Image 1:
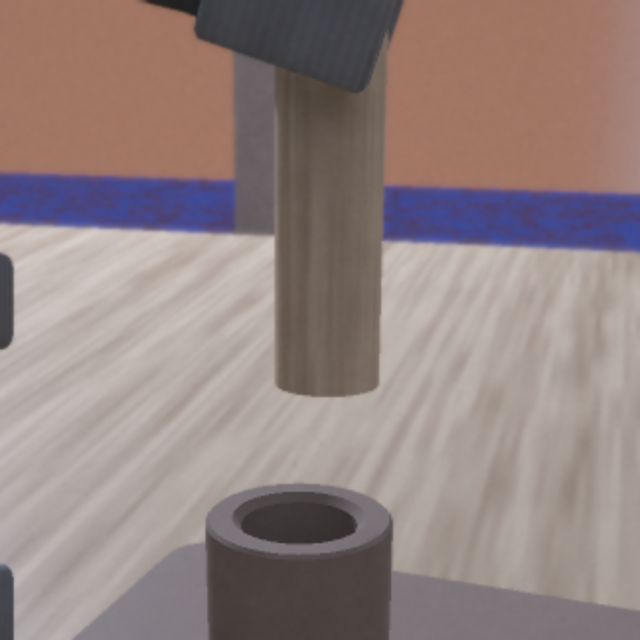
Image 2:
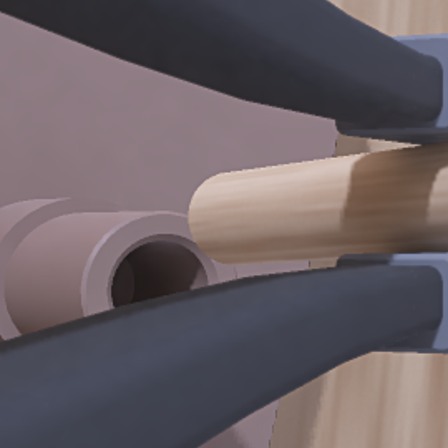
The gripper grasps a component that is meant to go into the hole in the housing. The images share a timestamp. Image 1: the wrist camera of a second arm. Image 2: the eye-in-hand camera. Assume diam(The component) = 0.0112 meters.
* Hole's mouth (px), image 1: (298, 516)
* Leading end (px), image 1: (326, 383)
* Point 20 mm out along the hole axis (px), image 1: (299, 330)
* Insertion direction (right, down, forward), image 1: [0.01, 0.93, 0.38]
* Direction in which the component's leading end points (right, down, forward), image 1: [0.00, 0.94, 0.34]
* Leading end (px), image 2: (233, 218)
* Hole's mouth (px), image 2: (165, 289)
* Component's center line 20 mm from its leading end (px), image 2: (334, 208)
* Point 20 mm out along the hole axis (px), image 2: (257, 294)
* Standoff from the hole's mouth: 11.9 mm
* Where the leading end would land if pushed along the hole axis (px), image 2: (180, 219)
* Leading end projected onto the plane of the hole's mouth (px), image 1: (325, 486)
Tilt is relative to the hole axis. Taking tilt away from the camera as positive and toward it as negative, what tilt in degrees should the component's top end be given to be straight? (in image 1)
-2.7°
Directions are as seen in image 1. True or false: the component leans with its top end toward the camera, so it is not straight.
False
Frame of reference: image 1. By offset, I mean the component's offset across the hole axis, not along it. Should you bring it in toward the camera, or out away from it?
In toward the camera
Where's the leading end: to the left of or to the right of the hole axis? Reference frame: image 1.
Right
